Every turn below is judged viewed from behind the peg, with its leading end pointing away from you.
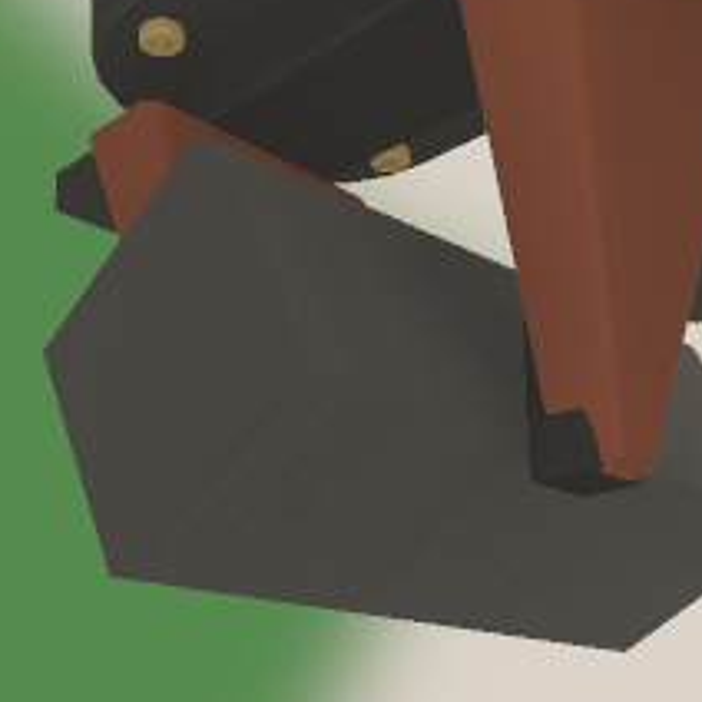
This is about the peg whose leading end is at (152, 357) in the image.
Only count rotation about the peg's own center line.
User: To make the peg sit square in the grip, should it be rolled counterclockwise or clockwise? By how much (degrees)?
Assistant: counterclockwise, 27 degrees

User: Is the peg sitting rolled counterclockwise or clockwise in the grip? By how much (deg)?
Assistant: clockwise, 27 degrees
